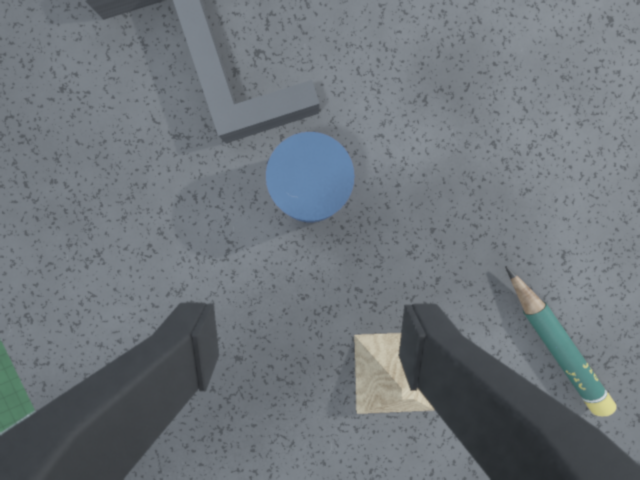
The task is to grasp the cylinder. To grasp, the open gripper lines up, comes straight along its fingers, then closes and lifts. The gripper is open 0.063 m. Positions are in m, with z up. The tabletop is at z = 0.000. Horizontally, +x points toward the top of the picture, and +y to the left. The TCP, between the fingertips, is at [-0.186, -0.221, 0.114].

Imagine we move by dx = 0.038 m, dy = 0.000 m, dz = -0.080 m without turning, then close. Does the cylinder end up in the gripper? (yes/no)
no

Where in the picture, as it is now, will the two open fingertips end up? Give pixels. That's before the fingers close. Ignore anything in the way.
[255, 224] and [365, 225]

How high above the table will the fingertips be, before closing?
0.034 m
